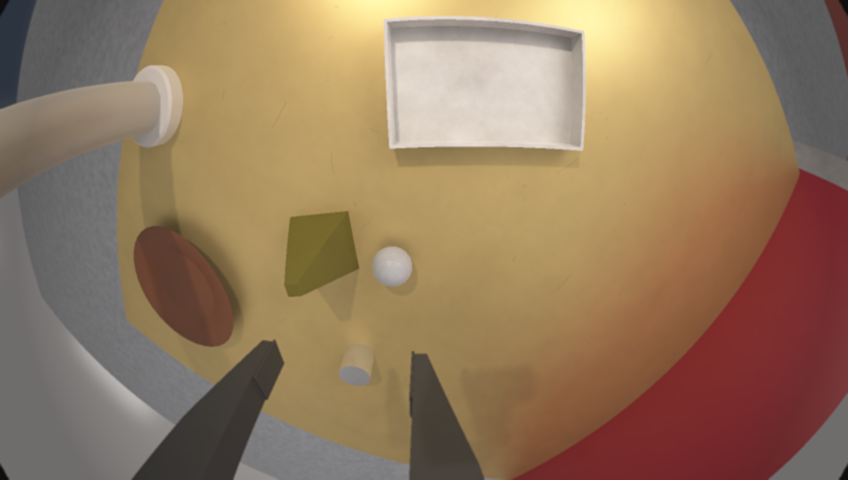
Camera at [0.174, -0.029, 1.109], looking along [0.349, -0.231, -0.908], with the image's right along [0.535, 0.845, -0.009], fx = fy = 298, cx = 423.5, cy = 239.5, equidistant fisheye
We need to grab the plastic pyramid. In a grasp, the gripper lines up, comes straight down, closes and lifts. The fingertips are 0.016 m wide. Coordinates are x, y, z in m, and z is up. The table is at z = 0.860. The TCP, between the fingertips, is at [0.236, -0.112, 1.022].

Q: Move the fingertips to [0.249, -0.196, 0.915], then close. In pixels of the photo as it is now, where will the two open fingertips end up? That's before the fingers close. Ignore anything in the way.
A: [279, 303] and [343, 308]

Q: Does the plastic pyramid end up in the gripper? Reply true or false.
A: false

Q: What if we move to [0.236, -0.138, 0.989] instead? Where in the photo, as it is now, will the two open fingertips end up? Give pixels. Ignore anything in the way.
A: [275, 325] and [375, 334]

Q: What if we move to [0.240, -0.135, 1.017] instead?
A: [264, 361] and [376, 375]

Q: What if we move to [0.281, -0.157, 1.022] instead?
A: [291, 417] and [390, 429]

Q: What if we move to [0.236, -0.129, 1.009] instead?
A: [270, 343] and [383, 354]
